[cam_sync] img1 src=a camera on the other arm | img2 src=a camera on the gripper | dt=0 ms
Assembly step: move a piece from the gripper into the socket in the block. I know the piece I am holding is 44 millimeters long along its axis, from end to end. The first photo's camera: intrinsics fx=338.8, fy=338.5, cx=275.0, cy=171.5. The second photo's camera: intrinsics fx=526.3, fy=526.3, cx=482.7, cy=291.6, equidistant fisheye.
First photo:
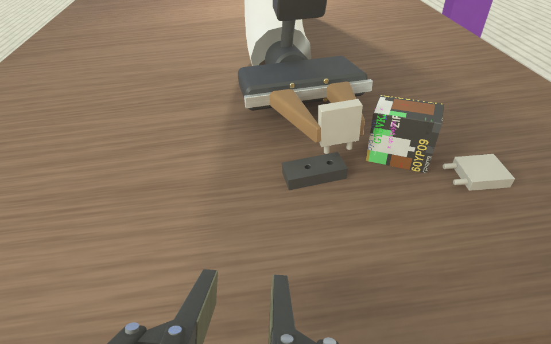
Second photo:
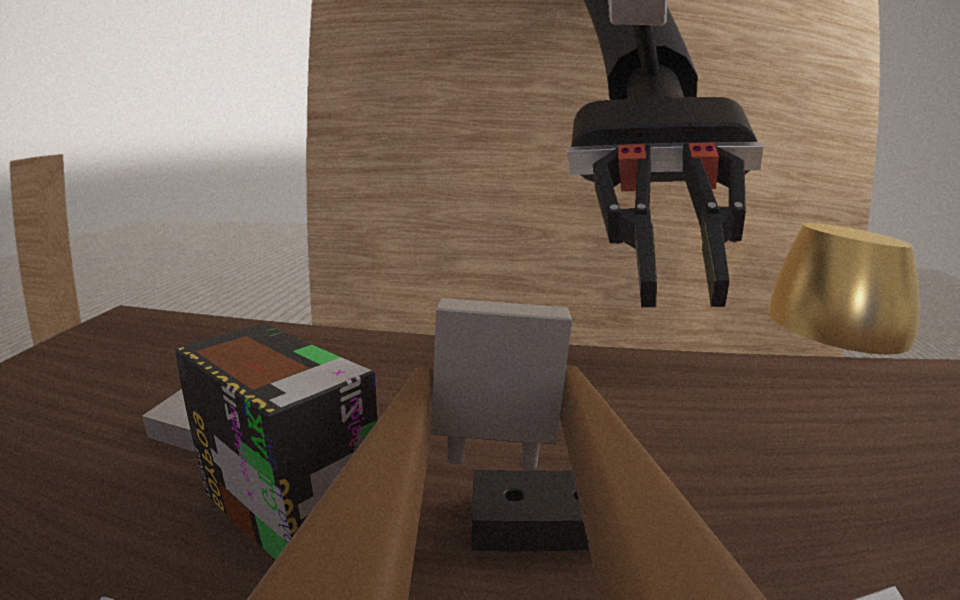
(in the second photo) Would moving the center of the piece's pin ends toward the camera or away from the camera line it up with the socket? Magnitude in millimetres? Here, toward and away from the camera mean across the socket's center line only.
away, 2.4 mm
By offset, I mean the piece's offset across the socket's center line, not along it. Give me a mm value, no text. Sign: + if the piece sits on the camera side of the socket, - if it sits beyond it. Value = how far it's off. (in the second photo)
2.4
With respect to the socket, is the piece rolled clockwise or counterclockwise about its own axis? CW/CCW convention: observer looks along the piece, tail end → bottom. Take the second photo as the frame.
clockwise
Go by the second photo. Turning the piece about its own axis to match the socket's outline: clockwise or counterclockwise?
counterclockwise
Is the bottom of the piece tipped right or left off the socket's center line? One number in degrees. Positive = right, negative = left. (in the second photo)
-1
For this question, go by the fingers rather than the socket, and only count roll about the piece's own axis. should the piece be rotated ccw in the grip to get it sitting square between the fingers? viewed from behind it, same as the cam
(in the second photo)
yes
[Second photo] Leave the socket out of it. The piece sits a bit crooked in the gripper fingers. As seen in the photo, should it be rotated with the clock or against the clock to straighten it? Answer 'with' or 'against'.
against
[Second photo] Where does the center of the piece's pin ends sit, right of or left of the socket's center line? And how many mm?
left, 16.2 mm
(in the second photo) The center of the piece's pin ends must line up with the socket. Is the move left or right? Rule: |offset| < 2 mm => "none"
right
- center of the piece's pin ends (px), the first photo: x=337, y=150
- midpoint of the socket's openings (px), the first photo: x=318, y=164
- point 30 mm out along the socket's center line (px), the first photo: x=319, y=135
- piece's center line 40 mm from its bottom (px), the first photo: x=340, y=109
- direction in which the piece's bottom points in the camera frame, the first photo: [0.08, 0.73, 0.67]
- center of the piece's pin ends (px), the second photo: x=491, y=464
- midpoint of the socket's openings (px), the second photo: x=548, y=494
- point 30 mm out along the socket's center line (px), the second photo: x=559, y=401
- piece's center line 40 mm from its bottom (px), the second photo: x=503, y=323
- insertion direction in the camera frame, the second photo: [-0.04, 0.96, 0.27]
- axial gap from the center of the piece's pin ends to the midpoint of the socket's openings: 10.6 mm
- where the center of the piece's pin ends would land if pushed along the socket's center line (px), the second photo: x=490, y=495
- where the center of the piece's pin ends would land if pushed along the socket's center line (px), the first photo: x=337, y=160
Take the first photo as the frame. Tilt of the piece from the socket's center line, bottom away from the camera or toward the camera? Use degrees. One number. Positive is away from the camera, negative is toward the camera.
+1
